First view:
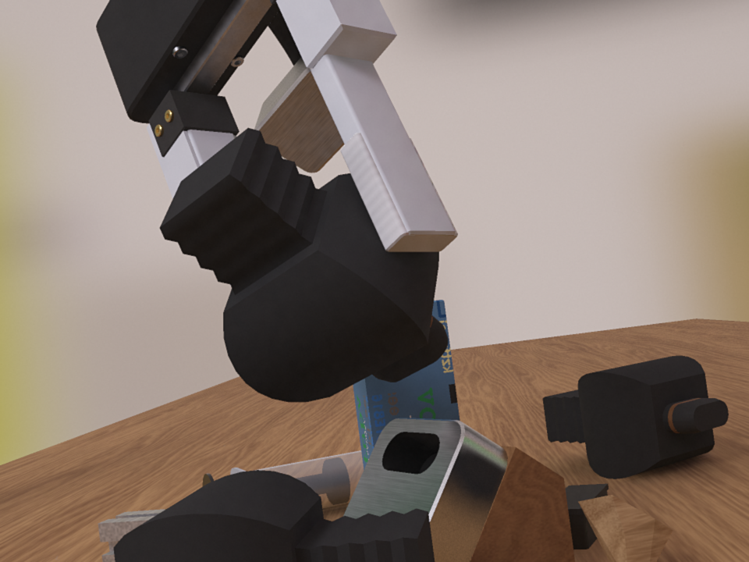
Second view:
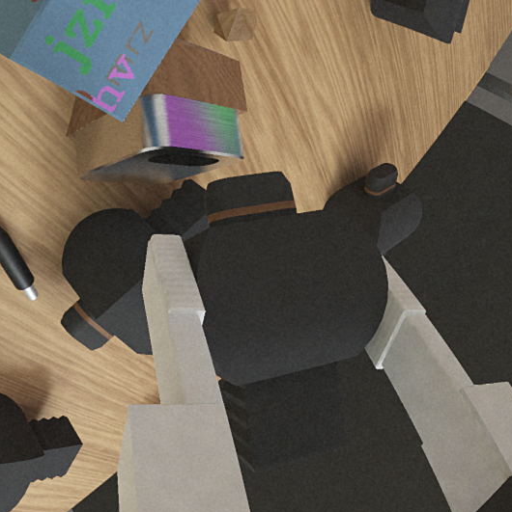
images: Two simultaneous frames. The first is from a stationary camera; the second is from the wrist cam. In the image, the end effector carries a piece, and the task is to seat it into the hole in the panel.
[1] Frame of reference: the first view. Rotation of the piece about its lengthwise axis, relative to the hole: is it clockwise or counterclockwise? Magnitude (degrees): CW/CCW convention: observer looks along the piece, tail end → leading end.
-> counterclockwise, 29°

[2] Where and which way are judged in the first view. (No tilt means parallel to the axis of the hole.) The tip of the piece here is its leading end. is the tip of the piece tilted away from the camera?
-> yes

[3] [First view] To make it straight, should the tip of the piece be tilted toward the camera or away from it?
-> The tip should be tilted 2° toward the camera.

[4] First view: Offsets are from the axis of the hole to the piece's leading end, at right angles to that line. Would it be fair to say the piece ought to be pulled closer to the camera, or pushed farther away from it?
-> pulled

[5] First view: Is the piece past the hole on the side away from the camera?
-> Yes

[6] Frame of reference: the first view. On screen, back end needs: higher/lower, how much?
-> Lower, 6°

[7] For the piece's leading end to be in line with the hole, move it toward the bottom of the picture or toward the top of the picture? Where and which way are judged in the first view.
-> down

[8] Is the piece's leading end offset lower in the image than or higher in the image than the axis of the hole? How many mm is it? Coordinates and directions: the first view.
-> higher, 25.5 mm

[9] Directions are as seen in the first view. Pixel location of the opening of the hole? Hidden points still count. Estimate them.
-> [410, 452]

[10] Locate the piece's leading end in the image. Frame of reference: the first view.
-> [417, 358]

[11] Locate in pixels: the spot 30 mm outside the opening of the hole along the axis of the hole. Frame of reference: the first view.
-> [334, 406]

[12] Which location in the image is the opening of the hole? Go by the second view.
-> [184, 160]

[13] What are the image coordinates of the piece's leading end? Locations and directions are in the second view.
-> [245, 178]

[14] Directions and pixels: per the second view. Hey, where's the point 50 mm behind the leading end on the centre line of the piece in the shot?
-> [274, 337]

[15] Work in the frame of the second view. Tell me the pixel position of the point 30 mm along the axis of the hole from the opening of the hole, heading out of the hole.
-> [192, 245]

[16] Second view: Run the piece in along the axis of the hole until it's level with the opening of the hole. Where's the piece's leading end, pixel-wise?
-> [240, 143]

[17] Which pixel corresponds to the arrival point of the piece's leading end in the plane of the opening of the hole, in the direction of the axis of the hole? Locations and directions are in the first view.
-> [444, 376]

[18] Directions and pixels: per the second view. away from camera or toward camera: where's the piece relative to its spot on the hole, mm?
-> toward camera, 17.5 mm

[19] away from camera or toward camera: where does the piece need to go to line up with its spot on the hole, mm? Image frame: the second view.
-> away from camera, 17.5 mm
